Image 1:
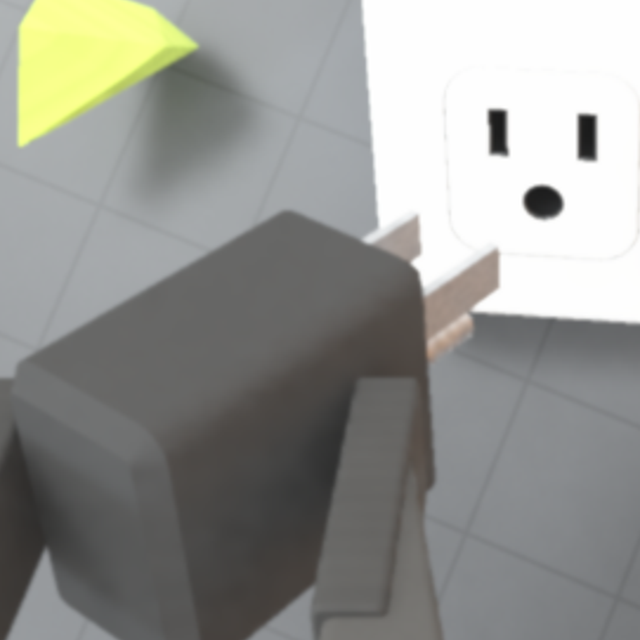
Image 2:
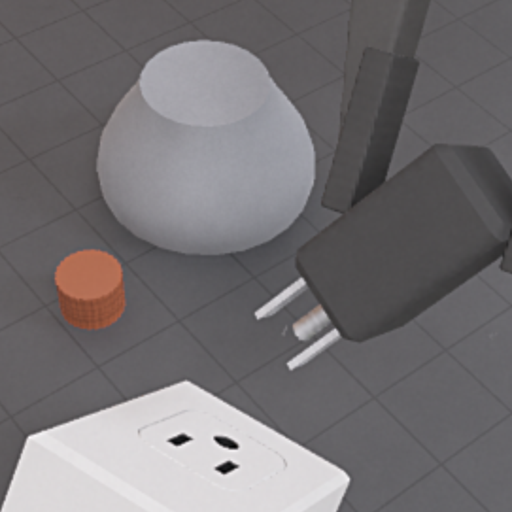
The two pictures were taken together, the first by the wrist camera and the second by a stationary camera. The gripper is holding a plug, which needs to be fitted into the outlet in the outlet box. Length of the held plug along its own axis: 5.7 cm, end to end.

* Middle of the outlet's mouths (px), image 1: (542, 167)
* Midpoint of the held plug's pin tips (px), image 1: (459, 281)
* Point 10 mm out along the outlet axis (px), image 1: (533, 201)
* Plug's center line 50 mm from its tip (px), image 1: (144, 499)
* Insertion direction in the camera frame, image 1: [0.12, -0.50, 0.86]
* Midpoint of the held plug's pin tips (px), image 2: (287, 336)
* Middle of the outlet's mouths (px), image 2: (214, 448)
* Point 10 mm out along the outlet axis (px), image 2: (230, 409)
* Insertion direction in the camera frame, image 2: [-0.38, 0.89, 0.26]
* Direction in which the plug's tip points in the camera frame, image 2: [-0.75, 0.55, 0.36]
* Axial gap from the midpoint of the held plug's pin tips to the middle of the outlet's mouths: 31.8 mm
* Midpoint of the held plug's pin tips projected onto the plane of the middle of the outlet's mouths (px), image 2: (235, 462)
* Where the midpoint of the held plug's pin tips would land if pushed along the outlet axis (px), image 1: (500, 161)
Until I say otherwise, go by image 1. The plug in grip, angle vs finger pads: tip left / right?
Right
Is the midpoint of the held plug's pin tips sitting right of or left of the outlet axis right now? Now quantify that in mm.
Left, 6.1 mm
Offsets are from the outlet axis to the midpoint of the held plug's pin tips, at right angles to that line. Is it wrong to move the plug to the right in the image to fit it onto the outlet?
No
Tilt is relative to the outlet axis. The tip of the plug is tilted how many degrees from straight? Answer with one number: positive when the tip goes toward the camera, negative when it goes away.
+10°
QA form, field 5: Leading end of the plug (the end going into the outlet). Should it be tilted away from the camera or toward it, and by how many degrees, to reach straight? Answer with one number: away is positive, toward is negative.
10°
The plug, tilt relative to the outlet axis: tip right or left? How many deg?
Right, 28°
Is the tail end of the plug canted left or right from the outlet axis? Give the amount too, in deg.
Left, 28°
